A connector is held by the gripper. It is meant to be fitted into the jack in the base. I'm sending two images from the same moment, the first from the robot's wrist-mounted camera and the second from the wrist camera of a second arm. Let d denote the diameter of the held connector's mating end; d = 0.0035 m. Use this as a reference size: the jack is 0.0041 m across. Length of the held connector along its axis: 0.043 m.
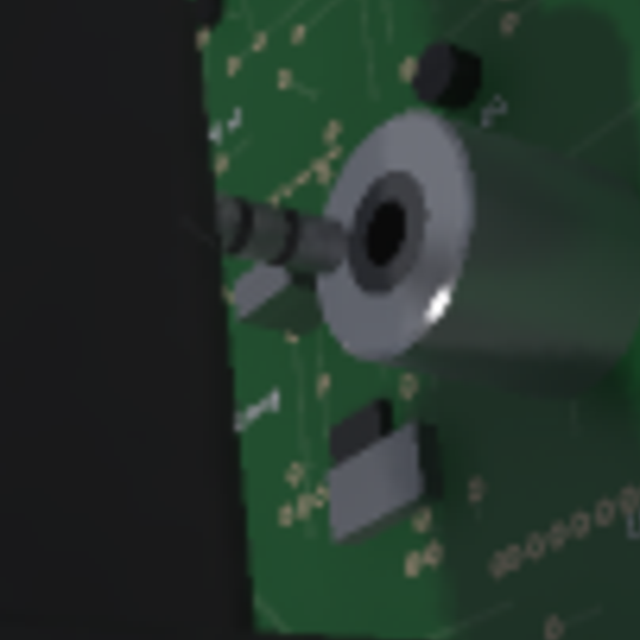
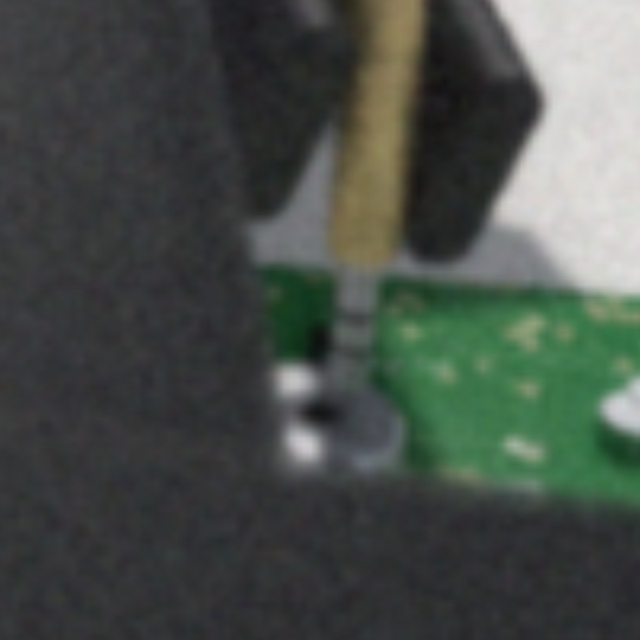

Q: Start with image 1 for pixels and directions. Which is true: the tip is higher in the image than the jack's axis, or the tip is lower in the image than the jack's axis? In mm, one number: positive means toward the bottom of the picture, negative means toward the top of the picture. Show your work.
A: Tip at [336, 249], jack at [386, 233]
Gap along the axis ≈ 2.4 mm
Pushed straight in, it lands at [367, 257]
Its miss has a component of 28.2 px toward the bottom of the picture
Scale that way ≈ 16.51 px/mm
Offset = 28.2 / 16.51 = 1.7 mm
So: 1.7
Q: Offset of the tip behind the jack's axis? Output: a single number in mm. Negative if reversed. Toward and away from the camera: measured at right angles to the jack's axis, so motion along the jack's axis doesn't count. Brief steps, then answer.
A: Image 1: tip at [336, 249], jack at [386, 233]
Image 2: tip at [346, 389], jack at [320, 413]
Let g be the gap along the axis, d the offset away from image 1's camera, and s the offset downward in image 1
s ≈ 1.7 mm
In image 1 it looks 2.7 mm out along the axis: 0.82 g + 0.57 d - 0.01 s = 2.7
In image 2 it looks 1.9 mm across the axis (right is positive): 0.92 d + 0.4 s = 1.9
Solving: g = 2.4 mm, d = 1.3 mm
So: 1.3
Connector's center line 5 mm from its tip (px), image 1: [271, 234]
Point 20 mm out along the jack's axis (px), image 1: [97, 154]
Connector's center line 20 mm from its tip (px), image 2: [368, 187]
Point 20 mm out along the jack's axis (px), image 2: [357, 223]
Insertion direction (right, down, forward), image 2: [-0.04, 0.84, 0.54]
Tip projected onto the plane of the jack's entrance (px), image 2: [342, 411]
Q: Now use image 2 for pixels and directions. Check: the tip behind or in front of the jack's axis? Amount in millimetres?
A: 1.1 mm behind
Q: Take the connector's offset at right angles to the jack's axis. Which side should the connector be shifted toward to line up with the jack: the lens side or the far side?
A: the lens side
